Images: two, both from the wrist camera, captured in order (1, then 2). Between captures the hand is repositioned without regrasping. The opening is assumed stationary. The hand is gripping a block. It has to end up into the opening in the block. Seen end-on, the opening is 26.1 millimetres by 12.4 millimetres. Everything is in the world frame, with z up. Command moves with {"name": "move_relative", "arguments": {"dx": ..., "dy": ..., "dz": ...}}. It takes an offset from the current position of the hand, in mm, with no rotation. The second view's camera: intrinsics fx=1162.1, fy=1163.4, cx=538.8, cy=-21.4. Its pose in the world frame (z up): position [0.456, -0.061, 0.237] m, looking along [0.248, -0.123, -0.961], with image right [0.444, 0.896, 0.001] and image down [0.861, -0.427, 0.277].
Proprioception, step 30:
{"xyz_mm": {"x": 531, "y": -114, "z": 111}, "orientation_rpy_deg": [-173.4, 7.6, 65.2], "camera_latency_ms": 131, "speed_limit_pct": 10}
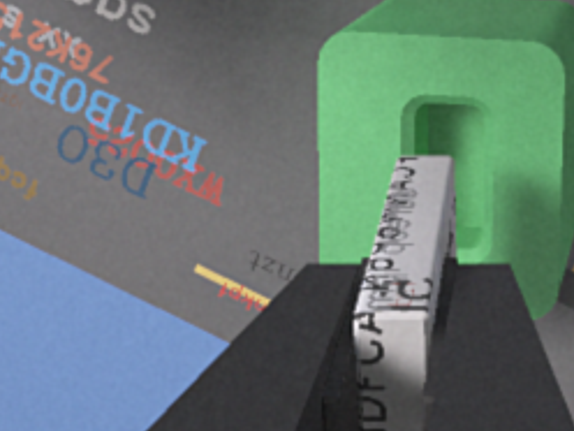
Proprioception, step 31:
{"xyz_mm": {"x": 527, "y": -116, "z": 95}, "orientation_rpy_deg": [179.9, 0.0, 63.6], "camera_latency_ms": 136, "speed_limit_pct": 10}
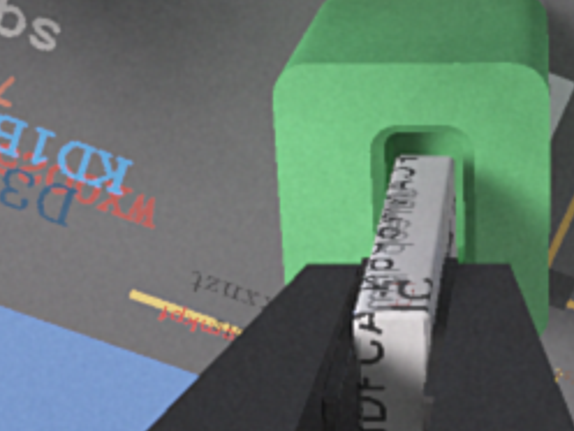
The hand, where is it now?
{"x": 527, "y": -116, "z": 95}
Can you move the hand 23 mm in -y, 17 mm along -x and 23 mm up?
{"name": "move_relative", "arguments": {"dx": -17, "dy": -23, "dz": 23}}
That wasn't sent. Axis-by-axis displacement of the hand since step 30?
{"x": -4, "y": -2, "z": -16}
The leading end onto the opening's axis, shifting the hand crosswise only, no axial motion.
{"name": "move_relative", "arguments": {"dx": -1, "dy": 0, "dz": 0}}
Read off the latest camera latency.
136 ms
